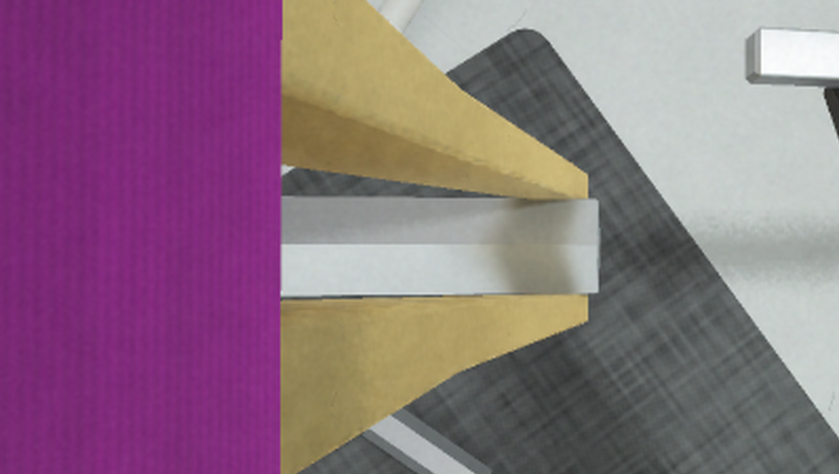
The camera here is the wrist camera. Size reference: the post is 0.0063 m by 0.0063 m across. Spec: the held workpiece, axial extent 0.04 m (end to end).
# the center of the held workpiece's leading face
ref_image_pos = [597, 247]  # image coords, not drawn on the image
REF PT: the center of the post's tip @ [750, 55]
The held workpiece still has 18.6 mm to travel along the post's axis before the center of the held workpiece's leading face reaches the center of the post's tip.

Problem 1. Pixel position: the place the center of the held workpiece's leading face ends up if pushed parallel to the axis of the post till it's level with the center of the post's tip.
[736, 247]
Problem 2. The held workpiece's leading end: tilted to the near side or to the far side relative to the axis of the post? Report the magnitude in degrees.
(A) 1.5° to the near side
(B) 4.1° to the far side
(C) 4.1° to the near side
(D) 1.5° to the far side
C
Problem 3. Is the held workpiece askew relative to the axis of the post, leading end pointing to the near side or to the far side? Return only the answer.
near side
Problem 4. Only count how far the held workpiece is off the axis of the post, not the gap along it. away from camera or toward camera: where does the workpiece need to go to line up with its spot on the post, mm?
toward camera, 5.0 mm
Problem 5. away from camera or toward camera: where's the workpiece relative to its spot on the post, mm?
away from camera, 5.0 mm
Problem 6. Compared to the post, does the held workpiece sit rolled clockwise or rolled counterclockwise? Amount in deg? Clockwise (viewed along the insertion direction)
30.8° counterclockwise
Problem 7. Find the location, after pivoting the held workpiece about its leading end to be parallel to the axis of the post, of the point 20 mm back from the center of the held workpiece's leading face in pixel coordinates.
[436, 246]
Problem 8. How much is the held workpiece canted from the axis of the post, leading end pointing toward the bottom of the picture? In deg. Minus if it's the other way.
-0.5
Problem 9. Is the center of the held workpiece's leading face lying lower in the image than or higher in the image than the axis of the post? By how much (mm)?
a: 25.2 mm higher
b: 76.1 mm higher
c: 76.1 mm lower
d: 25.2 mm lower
d
